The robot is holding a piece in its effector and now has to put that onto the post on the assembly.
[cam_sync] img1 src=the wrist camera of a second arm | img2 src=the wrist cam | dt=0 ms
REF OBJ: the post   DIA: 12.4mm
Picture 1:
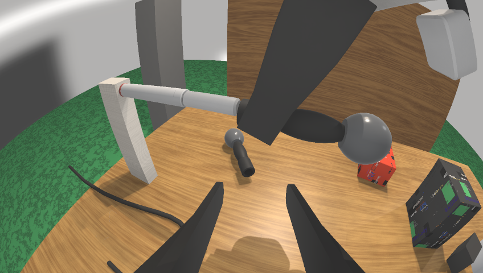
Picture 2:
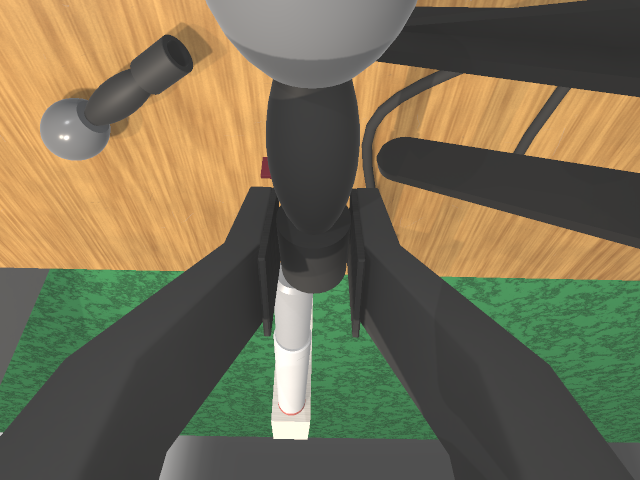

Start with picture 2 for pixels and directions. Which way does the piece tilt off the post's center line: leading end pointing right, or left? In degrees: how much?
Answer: right, 3°
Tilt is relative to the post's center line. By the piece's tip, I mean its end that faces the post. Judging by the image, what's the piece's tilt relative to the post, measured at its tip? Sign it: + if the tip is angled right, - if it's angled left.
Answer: 3°
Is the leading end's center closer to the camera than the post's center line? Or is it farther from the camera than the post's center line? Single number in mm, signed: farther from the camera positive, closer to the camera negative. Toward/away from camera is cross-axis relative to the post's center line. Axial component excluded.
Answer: 0
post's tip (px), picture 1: [238, 107]
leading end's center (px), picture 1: [241, 112]
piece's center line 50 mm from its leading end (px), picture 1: [319, 128]
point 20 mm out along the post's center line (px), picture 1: [267, 113]
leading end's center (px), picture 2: [314, 265]
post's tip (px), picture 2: [293, 273]
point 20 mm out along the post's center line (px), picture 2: [294, 233]
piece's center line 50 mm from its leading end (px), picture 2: [312, 127]
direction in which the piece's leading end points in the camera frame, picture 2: [-0.01, 0.58, 0.81]
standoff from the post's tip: 4 mm
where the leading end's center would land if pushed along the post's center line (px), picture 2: [313, 273]
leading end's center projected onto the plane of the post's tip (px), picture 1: [235, 111]
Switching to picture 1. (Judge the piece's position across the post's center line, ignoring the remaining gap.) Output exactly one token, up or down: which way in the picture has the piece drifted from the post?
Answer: down
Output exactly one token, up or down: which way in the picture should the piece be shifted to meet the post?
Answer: up
